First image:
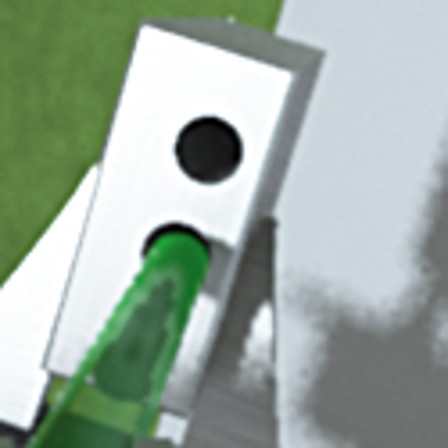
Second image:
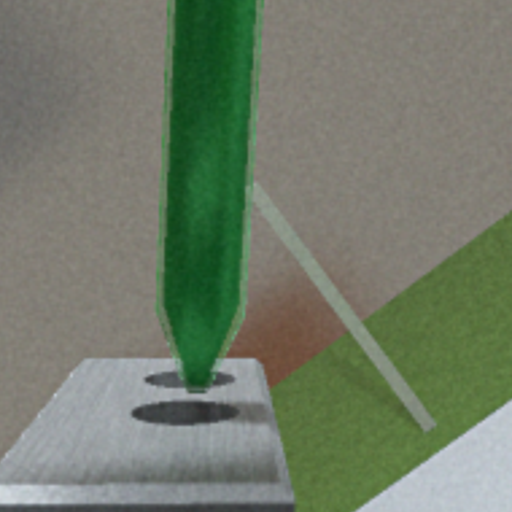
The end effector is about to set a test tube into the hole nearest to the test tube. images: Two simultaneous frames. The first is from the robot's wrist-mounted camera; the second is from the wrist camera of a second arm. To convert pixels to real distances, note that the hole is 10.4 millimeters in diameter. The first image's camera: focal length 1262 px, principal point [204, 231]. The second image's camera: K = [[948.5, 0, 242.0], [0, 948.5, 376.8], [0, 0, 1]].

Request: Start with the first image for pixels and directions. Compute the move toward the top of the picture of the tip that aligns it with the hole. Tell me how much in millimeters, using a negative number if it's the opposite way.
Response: -0.8
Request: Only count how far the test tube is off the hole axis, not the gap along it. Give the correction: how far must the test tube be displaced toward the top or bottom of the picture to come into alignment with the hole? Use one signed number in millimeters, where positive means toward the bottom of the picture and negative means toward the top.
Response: +0.8 mm
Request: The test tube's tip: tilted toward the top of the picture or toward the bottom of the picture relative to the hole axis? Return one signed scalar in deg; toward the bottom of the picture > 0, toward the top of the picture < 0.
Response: -1.0
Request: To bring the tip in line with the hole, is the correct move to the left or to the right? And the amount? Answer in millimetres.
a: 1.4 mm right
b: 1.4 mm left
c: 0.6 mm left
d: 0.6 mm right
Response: b
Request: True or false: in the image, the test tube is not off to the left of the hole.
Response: True
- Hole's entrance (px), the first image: [175, 255]
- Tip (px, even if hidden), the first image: [183, 252]
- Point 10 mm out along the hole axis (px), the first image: [164, 269]
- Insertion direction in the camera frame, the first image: [0.14, -0.17, 0.98]
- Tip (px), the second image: [196, 391]
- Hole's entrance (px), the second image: [184, 412]
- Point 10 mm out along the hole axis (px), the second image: [183, 307]
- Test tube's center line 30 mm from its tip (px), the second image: [212, 65]
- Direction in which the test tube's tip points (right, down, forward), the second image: [-0.06, 0.98, 0.19]
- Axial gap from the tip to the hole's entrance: 1.8 mm
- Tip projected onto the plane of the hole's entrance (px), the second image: [196, 409]
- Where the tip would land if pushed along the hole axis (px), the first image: [185, 250]
